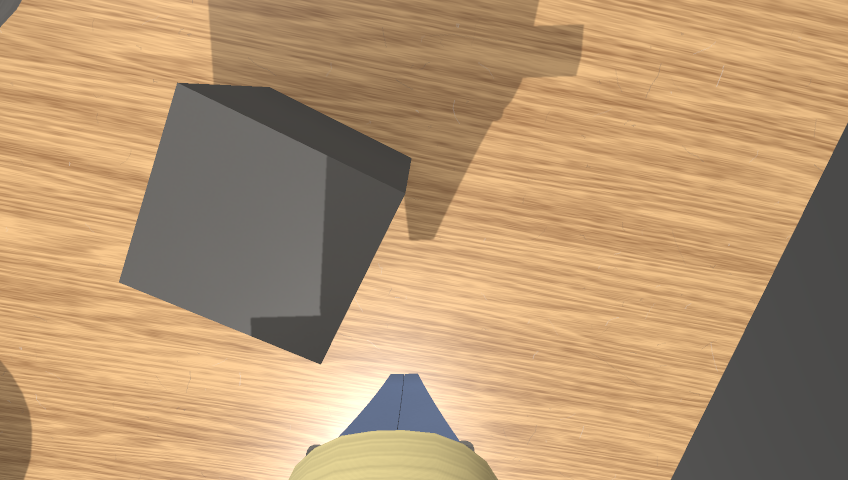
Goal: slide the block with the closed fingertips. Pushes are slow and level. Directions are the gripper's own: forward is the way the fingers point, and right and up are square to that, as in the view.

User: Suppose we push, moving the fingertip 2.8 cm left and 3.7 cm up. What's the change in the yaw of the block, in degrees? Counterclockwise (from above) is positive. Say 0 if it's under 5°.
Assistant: -12
